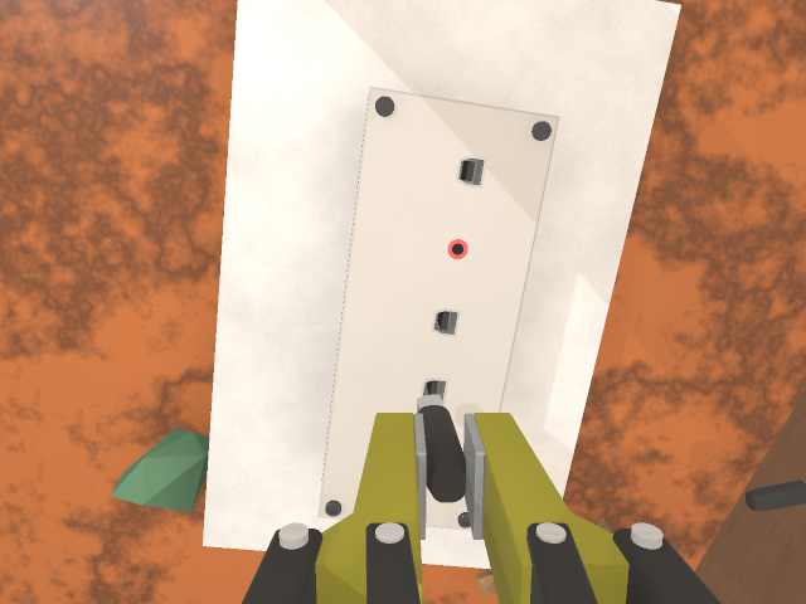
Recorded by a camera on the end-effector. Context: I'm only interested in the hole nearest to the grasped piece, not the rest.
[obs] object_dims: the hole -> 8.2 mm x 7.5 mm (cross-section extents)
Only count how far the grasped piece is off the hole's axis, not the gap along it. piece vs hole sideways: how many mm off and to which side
3 mm, left
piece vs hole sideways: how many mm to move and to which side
3 mm, right
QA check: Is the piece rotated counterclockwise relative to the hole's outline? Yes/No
Yes
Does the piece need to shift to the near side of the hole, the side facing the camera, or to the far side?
far
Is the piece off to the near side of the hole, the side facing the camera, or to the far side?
near
